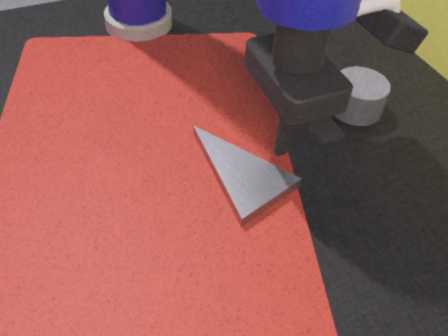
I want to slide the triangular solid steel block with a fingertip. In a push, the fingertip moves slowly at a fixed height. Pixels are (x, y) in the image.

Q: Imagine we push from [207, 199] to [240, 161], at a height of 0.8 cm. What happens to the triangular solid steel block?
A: It slides, and turns clockwise by about 25° (seen from above).
